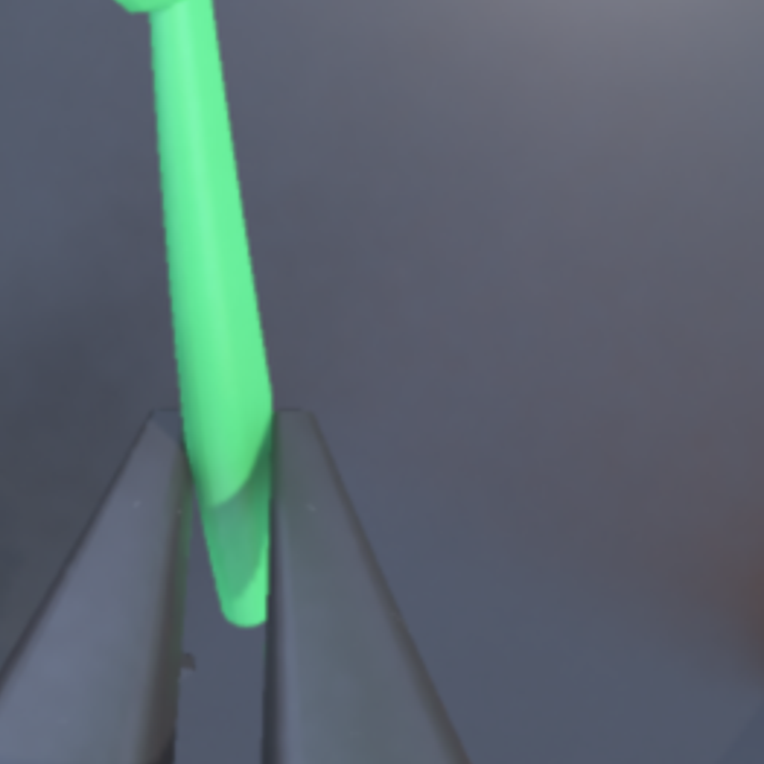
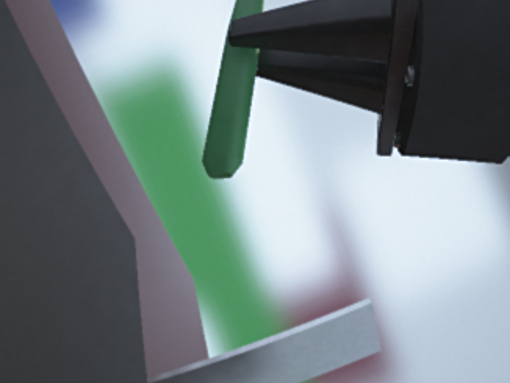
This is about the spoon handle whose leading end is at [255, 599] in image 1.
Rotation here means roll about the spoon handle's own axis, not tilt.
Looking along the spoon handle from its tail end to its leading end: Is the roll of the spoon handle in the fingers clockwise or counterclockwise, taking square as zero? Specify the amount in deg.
Clockwise, 19 deg
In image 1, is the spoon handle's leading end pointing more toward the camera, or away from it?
Away
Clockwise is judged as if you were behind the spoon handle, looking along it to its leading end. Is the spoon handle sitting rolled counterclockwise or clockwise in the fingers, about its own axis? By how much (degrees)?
Clockwise, 19 deg
